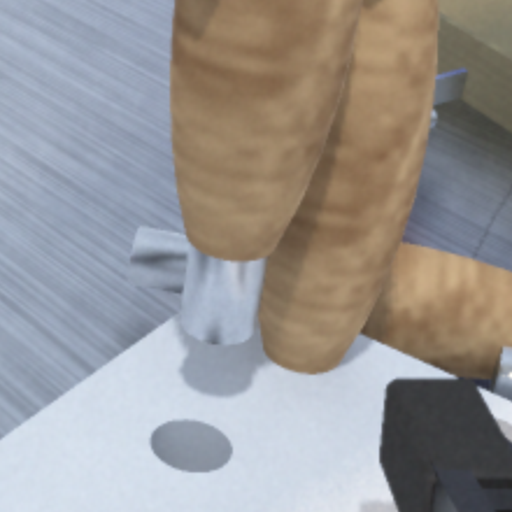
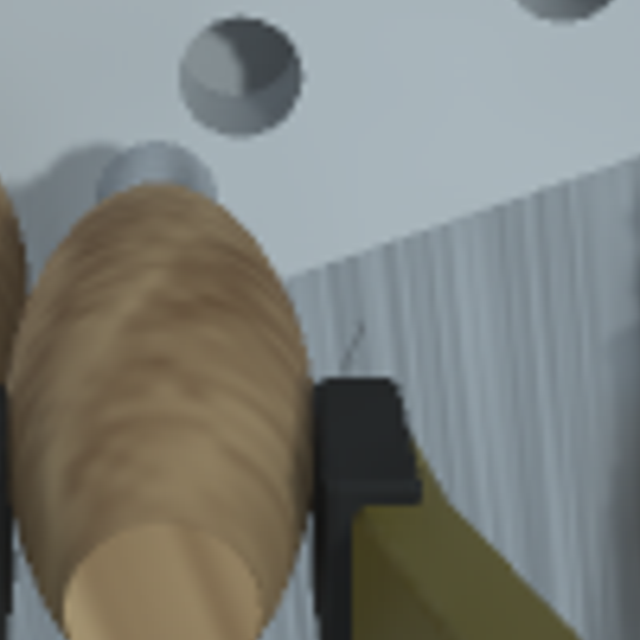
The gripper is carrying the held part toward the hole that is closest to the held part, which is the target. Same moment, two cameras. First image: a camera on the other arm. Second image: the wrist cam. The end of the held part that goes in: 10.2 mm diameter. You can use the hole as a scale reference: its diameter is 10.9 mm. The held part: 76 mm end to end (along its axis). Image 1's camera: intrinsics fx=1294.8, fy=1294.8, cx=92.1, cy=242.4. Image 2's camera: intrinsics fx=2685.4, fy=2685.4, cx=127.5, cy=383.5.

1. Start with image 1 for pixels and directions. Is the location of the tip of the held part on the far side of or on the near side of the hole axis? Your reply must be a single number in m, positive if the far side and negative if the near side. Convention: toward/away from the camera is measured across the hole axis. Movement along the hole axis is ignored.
0.0098
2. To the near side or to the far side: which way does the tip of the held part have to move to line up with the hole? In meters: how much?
near side, 0.0098 m
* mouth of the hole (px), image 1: [191, 445]
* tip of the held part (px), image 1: [217, 323]
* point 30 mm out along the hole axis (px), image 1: [222, 248]
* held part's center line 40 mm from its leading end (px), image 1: [261, 40]
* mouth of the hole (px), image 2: [240, 77]
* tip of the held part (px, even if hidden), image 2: [157, 198]
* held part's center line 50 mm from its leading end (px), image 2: [160, 436]
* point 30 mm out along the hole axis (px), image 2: [248, 185]
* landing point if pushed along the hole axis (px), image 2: [158, 151]
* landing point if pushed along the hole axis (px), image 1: [204, 402]
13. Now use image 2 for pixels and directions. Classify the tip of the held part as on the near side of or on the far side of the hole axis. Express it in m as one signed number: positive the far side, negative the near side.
0.0065
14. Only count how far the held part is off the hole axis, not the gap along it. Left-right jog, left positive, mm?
-7.4 mm
